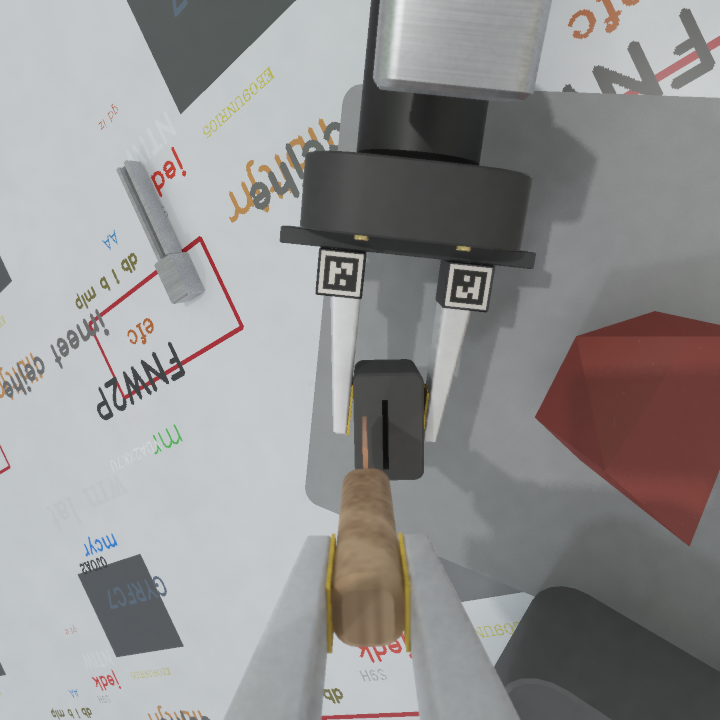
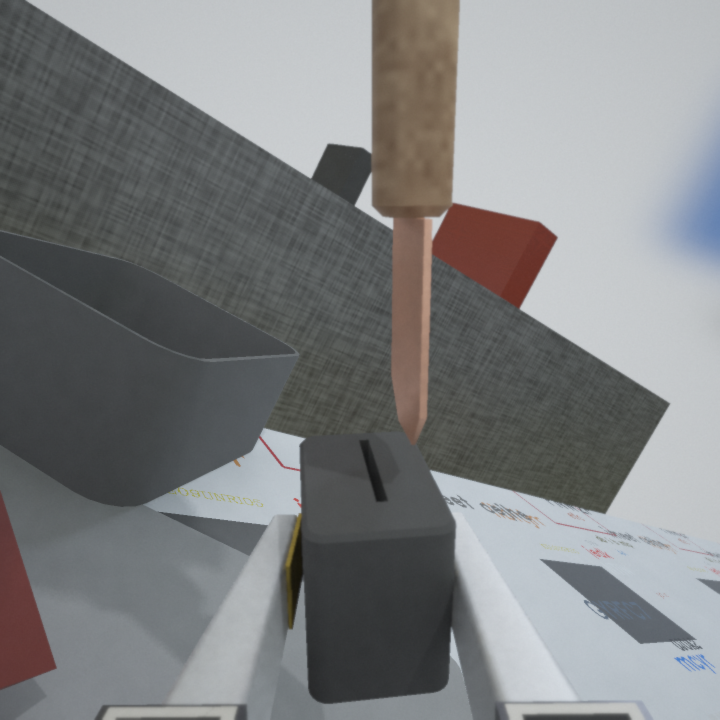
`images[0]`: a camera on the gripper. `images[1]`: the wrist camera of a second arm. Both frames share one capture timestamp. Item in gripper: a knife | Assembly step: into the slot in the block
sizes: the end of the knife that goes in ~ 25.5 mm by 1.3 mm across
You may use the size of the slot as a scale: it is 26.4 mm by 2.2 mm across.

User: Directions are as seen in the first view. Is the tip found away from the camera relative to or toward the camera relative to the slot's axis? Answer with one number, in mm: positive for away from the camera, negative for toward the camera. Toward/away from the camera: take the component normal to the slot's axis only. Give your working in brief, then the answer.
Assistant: The first view: tip at (365, 445), slot at (385, 435)
The second view: tip at (406, 431), slot at (371, 467)
Let g be the gap along the axis, d the offset away from the first view's camera, and s the offset to the right in the first view
s ≈ -7.3 mm
In the first view it looks 2.8 mm out along the axis: 0.29 g + 0.96 d + 0.06 s = 2.8
In the second view it looks 7.0 mm out along the axis: 0.89 g + 0.45 d - 0.09 s = 7.0
Solving: g = 6.4 mm, d = 1.4 mm
So: 1.4
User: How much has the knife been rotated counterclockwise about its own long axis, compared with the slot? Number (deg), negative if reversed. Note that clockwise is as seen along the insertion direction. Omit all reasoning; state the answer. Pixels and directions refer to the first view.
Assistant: 1
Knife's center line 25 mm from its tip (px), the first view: (366, 470)
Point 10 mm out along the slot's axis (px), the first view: (386, 443)
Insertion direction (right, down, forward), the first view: [0.01, -0.15, 0.99]
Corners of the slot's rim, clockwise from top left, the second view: (358, 440), (368, 439), (388, 501), (376, 502)
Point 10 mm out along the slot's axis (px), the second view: (371, 420)
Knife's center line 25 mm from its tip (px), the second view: (408, 308)
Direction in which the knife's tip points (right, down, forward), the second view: [0.01, 0.96, 0.28]
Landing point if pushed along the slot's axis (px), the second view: (405, 460)
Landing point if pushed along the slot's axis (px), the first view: (365, 440)
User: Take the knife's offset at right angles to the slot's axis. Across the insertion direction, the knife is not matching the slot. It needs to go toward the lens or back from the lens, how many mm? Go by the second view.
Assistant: Toward the lens, 3.2 mm.
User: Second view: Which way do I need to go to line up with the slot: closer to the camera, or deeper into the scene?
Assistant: Closer to the camera.
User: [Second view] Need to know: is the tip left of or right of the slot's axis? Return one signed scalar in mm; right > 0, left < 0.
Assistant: 6.8
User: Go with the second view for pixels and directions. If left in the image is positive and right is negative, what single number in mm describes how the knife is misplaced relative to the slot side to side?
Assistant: -6.8 mm
